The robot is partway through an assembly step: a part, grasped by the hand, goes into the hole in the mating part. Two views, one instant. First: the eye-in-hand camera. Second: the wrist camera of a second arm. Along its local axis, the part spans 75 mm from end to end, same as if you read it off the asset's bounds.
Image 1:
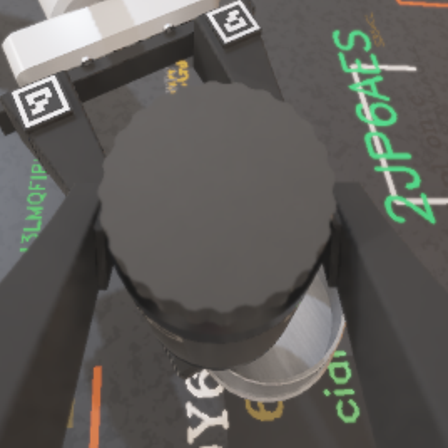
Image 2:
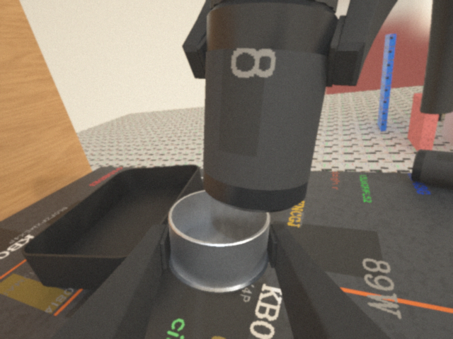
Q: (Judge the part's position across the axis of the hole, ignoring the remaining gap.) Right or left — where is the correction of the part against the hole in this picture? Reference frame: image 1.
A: Right
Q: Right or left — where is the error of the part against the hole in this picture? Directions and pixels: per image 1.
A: Left
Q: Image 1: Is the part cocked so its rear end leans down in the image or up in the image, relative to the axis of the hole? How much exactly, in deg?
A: 3° down
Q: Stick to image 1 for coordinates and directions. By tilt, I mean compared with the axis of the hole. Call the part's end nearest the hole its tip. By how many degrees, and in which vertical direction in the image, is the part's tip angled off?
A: 3° up
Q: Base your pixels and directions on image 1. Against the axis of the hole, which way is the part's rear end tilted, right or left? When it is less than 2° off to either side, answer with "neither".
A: neither
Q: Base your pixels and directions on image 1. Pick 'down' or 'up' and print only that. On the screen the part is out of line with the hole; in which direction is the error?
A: down
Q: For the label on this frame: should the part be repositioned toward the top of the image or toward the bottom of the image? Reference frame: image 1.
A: Top
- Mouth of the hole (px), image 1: (269, 295)
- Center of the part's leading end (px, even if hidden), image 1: (218, 284)
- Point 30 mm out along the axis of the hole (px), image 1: (278, 263)
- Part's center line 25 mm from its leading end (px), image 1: (218, 260)
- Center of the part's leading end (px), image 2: (253, 189)
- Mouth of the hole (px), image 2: (219, 211)
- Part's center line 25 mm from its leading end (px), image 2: (259, 129)
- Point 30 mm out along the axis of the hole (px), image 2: (220, 149)
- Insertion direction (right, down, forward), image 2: [-0.02, 0.92, 0.38]
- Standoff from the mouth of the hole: 14.8 mm
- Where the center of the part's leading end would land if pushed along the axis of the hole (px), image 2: (250, 219)
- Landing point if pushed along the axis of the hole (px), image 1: (218, 298)
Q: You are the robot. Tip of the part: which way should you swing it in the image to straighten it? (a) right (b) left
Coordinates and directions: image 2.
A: a
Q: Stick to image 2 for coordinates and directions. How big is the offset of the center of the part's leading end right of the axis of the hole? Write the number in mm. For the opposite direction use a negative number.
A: +14.2
